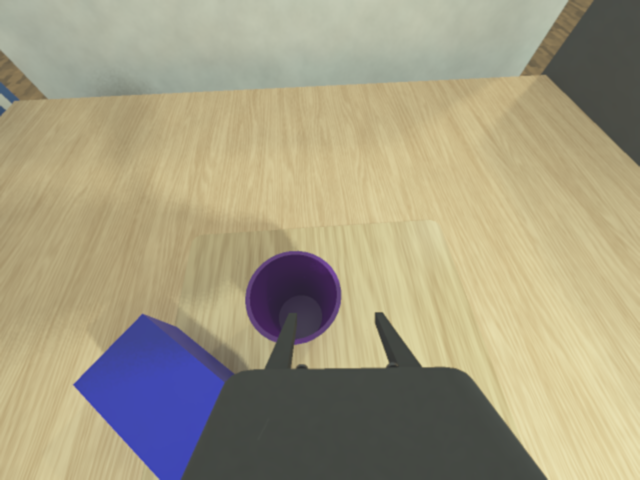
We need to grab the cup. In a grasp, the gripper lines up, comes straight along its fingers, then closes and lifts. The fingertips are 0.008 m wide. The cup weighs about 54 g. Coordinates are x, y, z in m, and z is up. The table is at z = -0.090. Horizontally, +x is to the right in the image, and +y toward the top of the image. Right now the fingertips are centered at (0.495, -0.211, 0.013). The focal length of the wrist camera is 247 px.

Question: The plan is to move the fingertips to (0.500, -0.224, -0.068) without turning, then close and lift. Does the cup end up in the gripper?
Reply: No.
